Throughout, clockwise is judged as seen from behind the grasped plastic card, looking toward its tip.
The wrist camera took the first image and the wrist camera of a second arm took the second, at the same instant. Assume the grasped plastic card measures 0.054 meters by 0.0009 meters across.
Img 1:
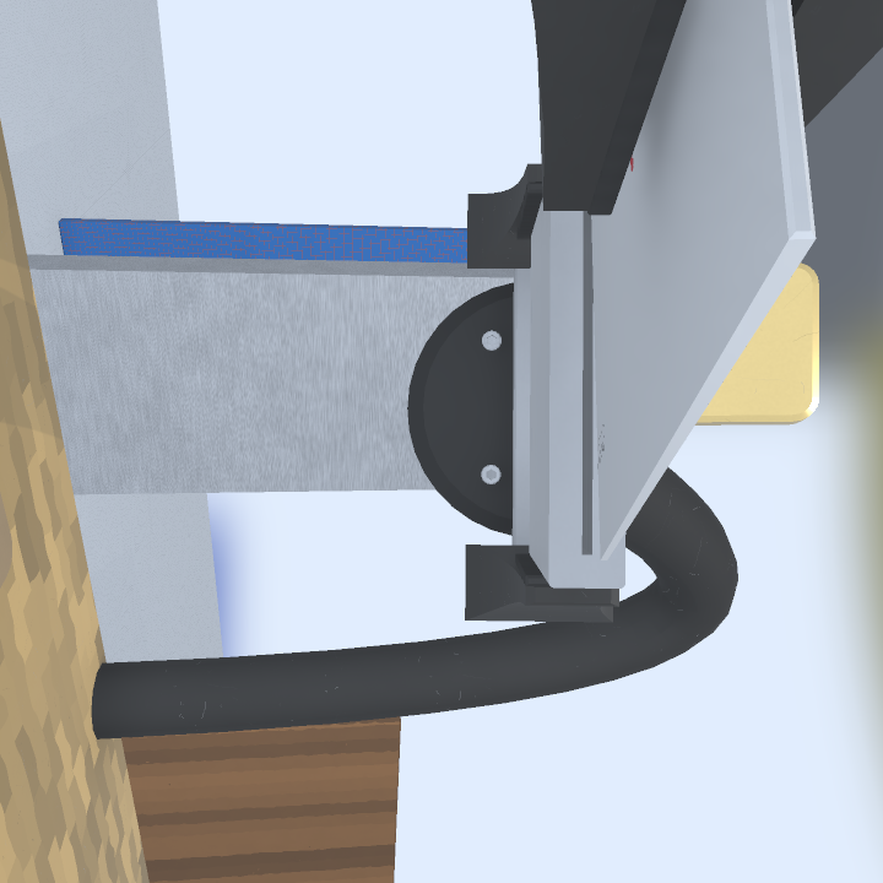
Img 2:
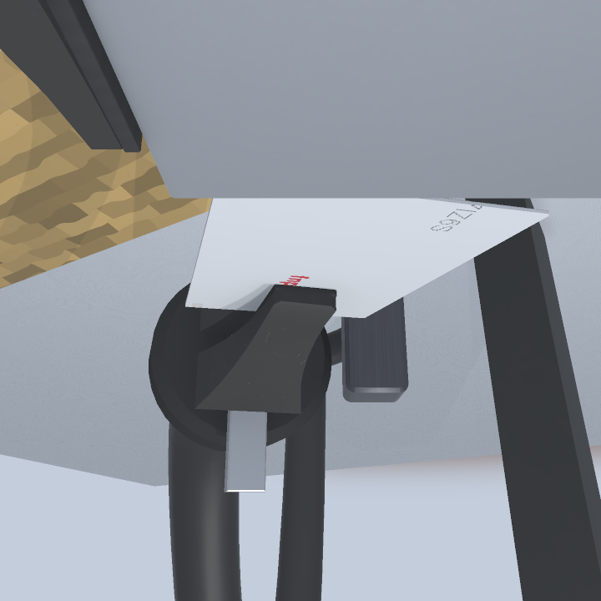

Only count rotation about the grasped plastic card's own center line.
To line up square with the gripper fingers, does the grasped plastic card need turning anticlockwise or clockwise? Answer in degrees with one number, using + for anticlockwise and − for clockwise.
1.1
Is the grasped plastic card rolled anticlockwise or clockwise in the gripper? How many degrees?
clockwise, 1.1 degrees
